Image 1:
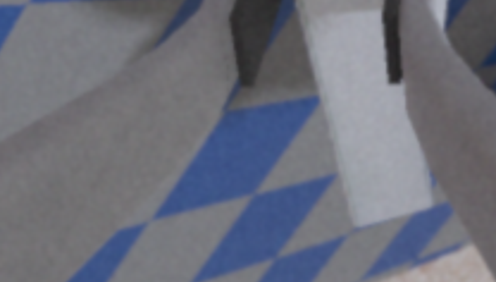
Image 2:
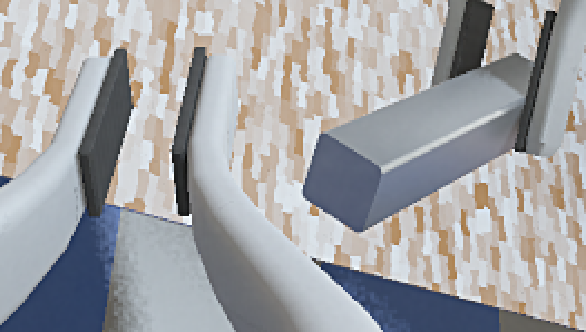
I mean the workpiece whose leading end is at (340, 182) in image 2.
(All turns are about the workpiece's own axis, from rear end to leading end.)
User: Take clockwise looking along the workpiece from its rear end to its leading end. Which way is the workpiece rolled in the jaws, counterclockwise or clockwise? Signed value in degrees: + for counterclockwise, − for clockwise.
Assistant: 17
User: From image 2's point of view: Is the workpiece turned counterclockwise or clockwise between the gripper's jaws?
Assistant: Clockwise
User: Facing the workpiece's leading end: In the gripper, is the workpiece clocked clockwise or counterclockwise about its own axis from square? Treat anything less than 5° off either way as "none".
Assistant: Clockwise
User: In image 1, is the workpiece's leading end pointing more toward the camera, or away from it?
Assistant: Away
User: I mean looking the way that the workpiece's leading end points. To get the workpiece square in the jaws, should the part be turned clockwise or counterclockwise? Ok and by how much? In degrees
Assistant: Clockwise, 17°
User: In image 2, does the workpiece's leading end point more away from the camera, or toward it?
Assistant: Toward
